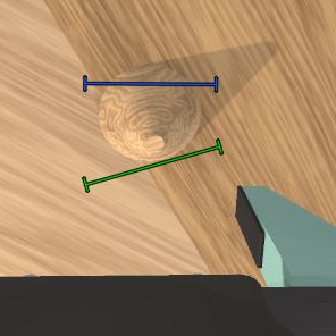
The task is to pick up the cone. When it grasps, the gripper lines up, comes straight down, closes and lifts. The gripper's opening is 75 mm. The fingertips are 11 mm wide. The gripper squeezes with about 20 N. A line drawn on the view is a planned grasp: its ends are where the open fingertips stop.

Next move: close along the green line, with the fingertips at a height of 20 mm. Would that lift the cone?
No.
